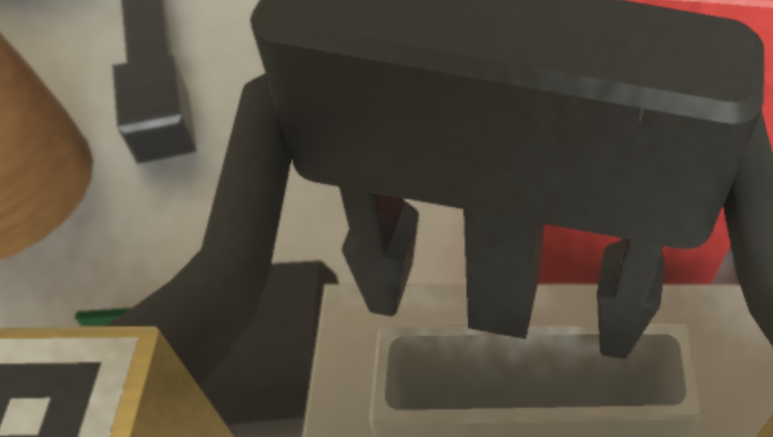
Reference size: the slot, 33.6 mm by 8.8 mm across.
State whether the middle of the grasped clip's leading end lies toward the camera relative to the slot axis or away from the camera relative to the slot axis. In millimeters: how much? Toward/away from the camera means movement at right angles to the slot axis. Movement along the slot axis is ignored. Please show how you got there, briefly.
Lower end at (504, 306), slot at (538, 370)
Gap along the axis ≈ 4.7 mm
Pushed straight in, it lands at (502, 325)
Its miss has a component of 41.5 px away from the camera
Scale that way ≈ 8.03 px/mm
Offset = 41.5 / 8.03 = 5.2 mm
=> Away, 5.2 mm
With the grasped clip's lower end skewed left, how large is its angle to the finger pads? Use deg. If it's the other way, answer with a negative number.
0
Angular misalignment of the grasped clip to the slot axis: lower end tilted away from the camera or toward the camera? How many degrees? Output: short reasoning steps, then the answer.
If it were straight, the grasped clip would be seen about 28° from end-on
It's seen about 28° from end-on
Its back end leans 28 - 28 = 0°
=> 0°
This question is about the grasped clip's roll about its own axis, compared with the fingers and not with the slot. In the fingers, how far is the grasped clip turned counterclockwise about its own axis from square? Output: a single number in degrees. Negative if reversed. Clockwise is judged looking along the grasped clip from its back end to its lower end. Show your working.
Across its lower end, its midline runs from (377, 282) to (631, 329)
Square in the fingers, that would run from (371, 307) to (632, 305)
So it's rolled about 12° clockwise
=> -12
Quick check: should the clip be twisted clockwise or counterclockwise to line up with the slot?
counterclockwise
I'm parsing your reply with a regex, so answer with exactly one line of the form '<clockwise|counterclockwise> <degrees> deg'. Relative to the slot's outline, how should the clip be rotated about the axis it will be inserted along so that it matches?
counterclockwise 12 deg
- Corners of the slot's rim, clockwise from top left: (389, 335), (678, 333), (688, 405), (383, 410)
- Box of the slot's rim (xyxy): [383, 333, 688, 410]
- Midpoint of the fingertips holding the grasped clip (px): (509, 92)
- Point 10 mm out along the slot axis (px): (544, 330)
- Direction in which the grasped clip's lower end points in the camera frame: [-0.09, 0.60, 0.80]
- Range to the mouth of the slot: 9.5 cm
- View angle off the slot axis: 24°
